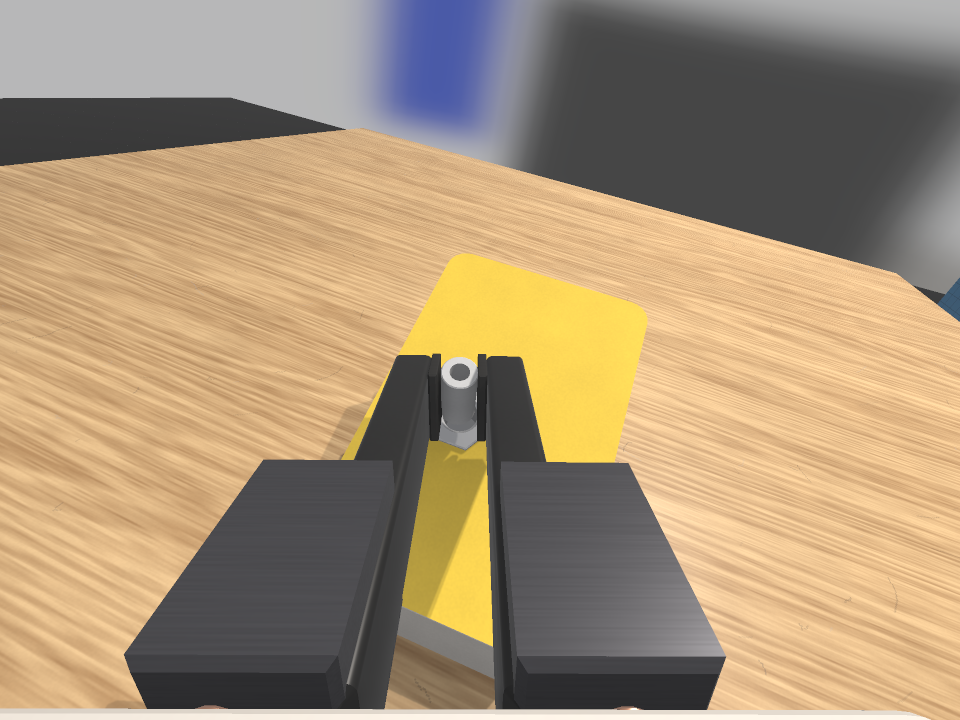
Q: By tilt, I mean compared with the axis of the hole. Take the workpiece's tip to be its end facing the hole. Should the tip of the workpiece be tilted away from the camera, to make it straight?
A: Yes
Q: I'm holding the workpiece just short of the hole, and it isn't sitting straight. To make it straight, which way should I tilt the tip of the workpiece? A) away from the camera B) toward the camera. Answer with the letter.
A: A
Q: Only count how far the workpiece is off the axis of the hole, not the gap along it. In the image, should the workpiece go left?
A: No
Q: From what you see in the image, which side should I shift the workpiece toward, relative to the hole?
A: The right
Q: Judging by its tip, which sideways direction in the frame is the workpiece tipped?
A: Left
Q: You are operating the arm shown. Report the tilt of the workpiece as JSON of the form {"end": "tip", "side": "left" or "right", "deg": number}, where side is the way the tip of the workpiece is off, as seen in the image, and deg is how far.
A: {"end": "tip", "side": "left", "deg": 3}
